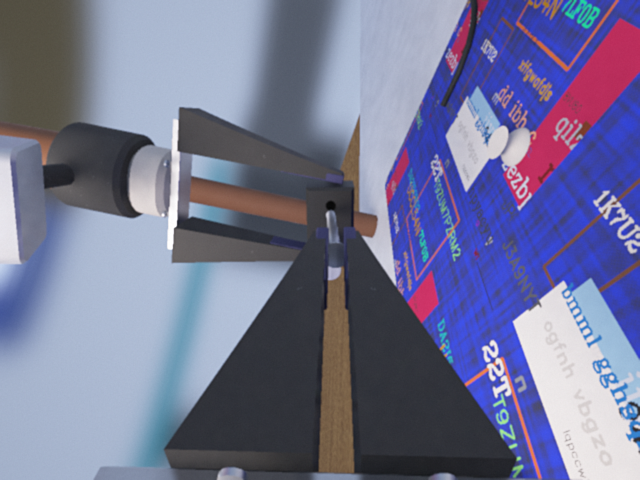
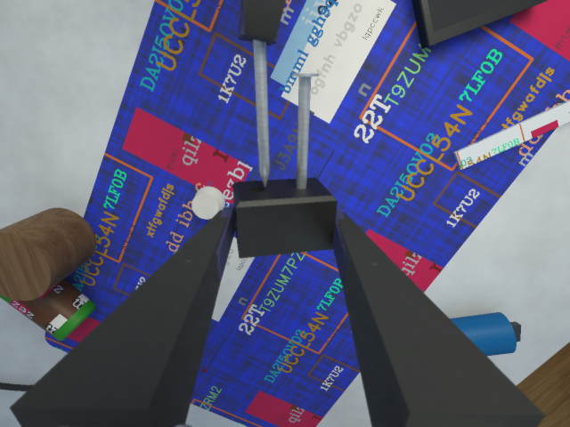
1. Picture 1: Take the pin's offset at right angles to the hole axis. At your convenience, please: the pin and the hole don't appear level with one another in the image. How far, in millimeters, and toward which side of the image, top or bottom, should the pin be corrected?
Toward the top, 3.5 mm
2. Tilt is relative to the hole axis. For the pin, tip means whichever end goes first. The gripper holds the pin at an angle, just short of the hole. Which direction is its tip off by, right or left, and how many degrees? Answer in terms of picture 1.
Left, 2 degrees
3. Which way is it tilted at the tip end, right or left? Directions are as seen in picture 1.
left
